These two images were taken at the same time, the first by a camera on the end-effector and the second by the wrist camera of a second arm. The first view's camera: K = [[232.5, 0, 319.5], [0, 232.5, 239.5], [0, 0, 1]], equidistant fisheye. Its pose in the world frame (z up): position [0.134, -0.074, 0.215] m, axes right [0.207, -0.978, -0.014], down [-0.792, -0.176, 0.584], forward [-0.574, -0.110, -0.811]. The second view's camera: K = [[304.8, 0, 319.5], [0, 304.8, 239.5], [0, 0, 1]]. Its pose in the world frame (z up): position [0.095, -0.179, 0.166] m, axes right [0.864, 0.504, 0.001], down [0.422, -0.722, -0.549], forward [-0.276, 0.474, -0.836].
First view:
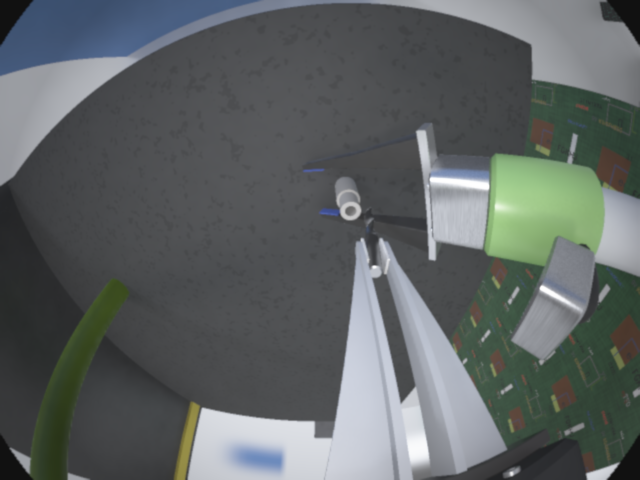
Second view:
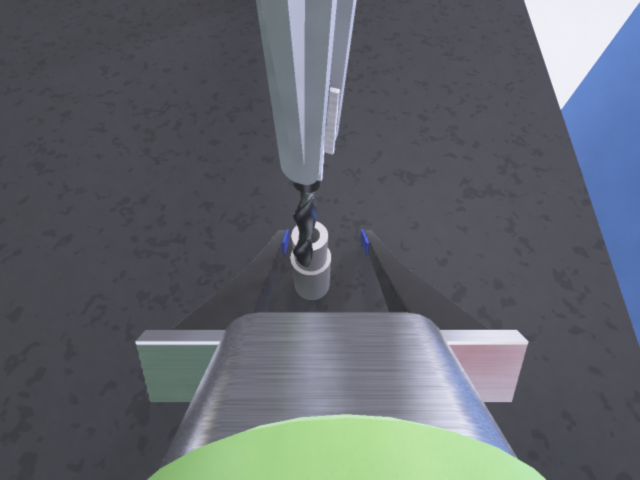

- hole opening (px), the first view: [350, 211]
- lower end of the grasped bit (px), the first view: [368, 210]
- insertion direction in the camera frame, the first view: [0.01, -0.58, 0.81]
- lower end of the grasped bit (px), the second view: [302, 260]
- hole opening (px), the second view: [309, 235]
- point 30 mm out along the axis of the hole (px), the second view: [307, 189]
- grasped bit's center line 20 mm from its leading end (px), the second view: [304, 229]
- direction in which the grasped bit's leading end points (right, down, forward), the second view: [-0.08, 0.63, 0.78]
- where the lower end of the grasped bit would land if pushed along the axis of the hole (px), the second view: [302, 262]
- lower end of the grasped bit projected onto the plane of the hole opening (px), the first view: [368, 209]

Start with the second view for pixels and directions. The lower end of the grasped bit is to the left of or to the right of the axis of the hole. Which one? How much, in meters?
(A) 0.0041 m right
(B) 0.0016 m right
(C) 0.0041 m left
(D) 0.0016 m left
C

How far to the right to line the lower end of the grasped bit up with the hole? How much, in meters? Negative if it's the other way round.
+0.0041

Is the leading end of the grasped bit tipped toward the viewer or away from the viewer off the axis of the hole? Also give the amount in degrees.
5° toward

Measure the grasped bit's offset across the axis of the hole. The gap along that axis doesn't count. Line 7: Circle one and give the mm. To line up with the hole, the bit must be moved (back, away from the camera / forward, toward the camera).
Back, away from the camera, 13.9 mm

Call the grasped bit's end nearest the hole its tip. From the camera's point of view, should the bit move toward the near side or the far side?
Toward the far side.

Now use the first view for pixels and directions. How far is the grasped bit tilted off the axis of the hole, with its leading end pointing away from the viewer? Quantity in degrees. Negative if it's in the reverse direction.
+5
